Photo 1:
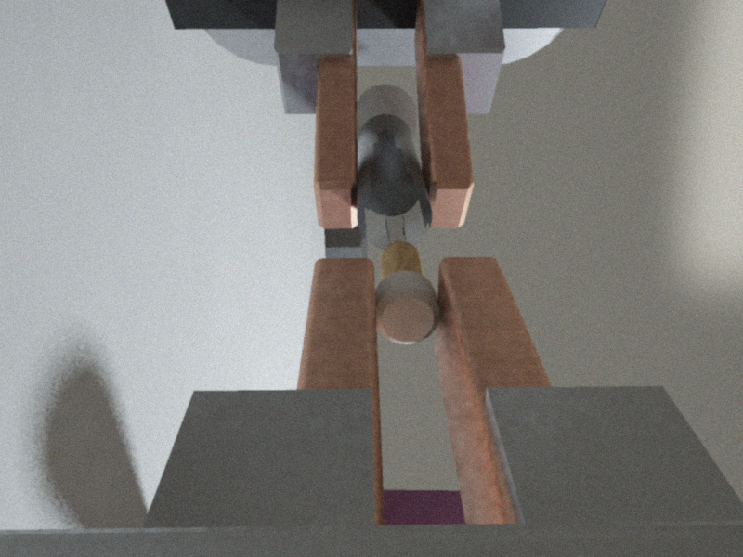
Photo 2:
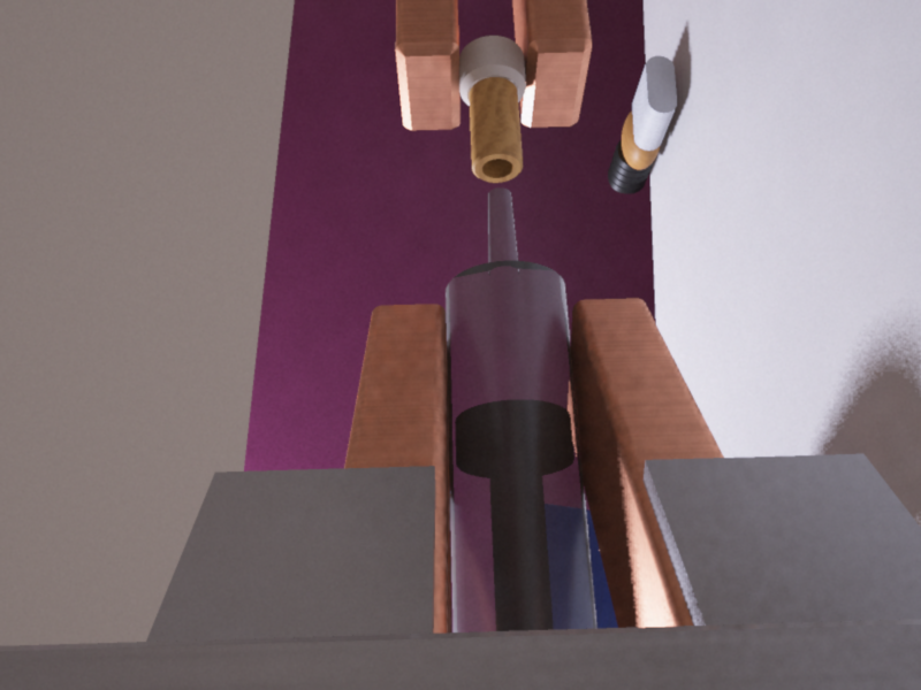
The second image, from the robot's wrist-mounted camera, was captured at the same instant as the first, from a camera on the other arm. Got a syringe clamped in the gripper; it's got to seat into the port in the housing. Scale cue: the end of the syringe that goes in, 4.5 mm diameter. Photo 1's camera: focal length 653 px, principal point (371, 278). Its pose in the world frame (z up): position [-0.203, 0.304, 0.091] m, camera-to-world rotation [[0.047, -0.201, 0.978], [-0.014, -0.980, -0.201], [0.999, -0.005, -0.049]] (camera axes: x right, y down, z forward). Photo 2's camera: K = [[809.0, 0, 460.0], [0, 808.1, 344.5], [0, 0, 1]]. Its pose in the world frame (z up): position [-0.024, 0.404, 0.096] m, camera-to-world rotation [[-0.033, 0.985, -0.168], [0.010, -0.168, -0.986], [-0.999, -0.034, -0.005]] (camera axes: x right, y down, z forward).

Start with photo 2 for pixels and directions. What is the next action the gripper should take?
It's lined up and straight, so guide it straight in.
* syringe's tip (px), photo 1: (398, 248)
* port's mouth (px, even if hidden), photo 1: (400, 258)
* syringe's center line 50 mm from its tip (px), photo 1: (389, 173)
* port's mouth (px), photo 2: (497, 168)
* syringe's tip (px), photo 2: (499, 194)
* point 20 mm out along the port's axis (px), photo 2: (503, 277)
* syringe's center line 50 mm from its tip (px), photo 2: (517, 510)
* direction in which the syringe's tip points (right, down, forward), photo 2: [-0.03, -0.90, 0.43]
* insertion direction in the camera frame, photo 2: [-0.03, -0.90, 0.43]
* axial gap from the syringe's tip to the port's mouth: 5 mm
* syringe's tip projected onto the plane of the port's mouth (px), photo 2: (498, 168)
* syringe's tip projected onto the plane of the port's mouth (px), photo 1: (399, 258)
